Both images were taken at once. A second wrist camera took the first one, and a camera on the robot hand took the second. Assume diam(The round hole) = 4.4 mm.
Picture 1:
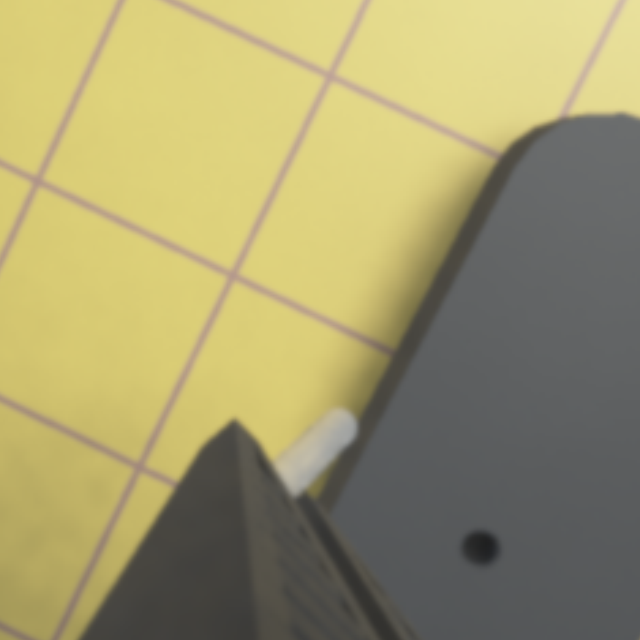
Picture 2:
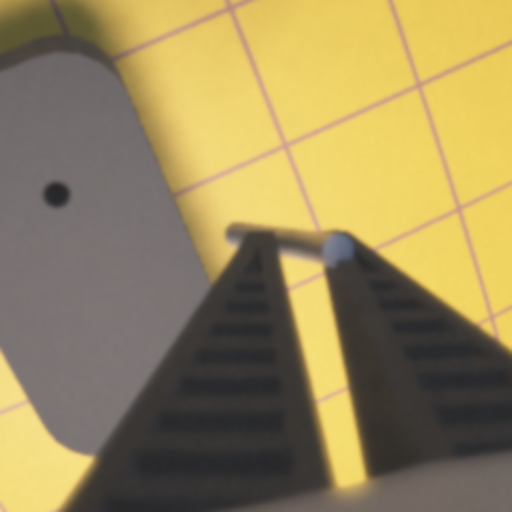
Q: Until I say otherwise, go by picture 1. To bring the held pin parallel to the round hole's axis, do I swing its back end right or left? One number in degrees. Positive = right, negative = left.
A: 20
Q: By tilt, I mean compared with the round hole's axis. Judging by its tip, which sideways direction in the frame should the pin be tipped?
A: Left
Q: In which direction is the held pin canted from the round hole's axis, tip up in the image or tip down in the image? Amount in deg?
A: up, 6°
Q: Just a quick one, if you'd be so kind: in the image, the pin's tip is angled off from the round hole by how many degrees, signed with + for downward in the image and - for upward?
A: -6°
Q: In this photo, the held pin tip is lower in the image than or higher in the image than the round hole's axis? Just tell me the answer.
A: higher
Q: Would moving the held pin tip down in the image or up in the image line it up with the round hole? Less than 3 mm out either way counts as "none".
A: down
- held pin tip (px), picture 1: [338, 426]
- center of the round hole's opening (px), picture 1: [480, 549]
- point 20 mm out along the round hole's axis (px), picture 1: [506, 601]
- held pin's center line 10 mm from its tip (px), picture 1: [309, 453]
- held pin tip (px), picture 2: [236, 234]
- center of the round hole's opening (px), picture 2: [56, 194]
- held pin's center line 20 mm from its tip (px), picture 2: [284, 242]
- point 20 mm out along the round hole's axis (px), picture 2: [58, 238]
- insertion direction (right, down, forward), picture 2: [-0.17, -0.26, 0.95]
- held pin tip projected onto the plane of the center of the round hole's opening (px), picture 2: [211, 184]
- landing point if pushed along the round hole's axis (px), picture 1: [330, 388]
